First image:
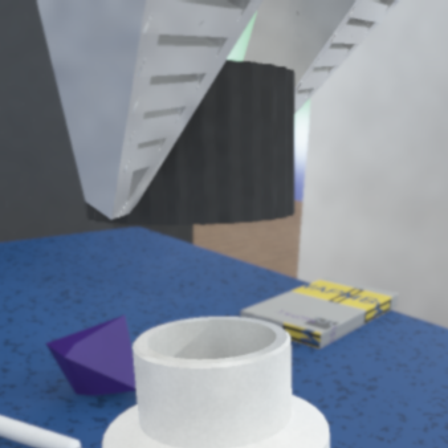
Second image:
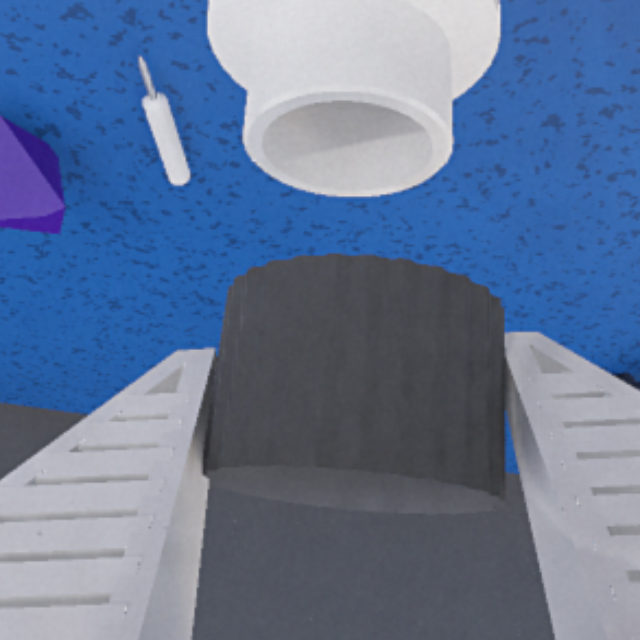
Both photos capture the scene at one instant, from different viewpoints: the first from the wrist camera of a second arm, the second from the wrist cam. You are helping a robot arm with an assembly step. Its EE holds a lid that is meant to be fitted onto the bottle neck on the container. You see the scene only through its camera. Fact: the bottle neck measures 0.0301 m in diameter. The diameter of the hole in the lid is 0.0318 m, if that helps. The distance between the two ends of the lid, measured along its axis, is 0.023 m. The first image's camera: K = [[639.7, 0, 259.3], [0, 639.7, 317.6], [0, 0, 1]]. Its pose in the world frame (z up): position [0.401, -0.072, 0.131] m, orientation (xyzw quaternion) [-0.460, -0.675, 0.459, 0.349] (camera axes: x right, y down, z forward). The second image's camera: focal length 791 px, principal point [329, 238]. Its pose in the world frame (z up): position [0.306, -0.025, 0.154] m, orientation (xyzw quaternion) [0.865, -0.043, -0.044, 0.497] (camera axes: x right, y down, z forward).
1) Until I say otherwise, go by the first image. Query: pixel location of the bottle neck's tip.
[212, 337]
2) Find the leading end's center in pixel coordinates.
[192, 214]
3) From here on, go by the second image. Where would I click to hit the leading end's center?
[364, 309]
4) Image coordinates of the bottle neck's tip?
[347, 150]
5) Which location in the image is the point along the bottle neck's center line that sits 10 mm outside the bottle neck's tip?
[344, 211]
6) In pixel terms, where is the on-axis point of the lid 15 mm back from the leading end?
[356, 422]
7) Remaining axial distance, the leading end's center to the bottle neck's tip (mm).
23.9 mm
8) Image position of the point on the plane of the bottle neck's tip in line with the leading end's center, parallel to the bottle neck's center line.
[369, 153]
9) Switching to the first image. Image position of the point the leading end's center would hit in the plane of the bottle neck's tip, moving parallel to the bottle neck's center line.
[199, 342]
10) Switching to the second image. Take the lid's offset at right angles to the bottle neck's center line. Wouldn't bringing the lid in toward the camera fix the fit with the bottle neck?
Yes
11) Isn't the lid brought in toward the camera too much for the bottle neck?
No
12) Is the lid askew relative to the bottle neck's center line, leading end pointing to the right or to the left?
right
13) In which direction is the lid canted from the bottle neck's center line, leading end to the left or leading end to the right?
right
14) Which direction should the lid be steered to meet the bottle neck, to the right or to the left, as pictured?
It should be steered to the left.
